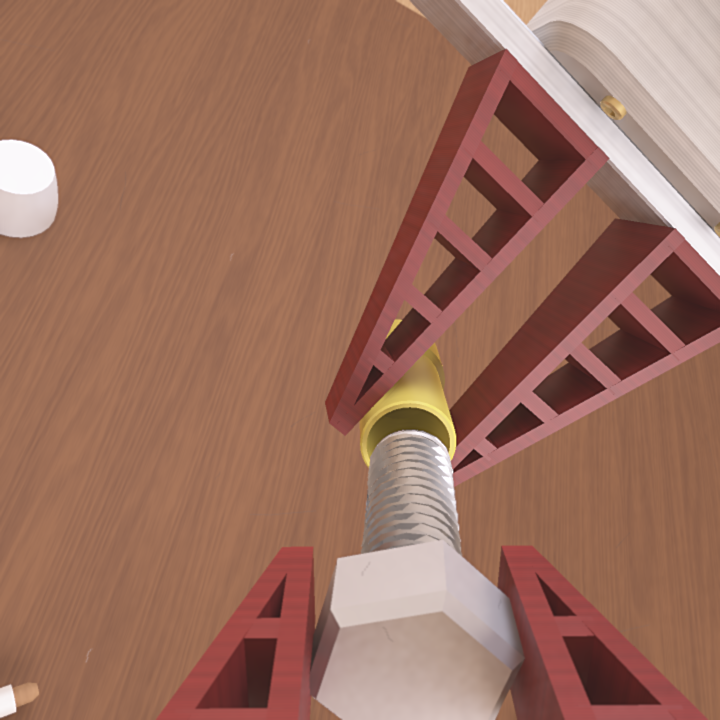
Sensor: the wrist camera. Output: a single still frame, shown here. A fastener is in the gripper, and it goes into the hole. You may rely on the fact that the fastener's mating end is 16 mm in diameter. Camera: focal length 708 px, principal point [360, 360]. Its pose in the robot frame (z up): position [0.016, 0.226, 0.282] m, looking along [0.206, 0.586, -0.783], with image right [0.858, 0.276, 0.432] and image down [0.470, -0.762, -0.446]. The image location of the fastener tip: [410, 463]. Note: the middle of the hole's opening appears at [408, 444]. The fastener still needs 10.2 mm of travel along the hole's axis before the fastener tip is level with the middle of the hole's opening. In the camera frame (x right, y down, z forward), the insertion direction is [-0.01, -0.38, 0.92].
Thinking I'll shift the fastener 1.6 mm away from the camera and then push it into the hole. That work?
Not yet. Swing the fastener's tail end 4° right, pivoting on its tip. Then make that move, and slide it straight in.

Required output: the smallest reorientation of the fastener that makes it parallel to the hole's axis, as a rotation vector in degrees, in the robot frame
[-3, 2, 3]

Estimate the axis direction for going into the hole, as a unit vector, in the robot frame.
[0.00, 0.83, -0.56]
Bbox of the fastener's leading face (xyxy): [373, 431, 448, 495]
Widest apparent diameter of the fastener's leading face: 75 px
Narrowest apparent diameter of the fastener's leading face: 64 px
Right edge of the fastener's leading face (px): [448, 460]
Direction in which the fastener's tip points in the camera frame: [0.06, -0.40, 0.91]
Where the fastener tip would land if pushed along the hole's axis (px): [406, 438]
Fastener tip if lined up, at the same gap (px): [412, 471]
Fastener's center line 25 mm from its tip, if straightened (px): [422, 545]
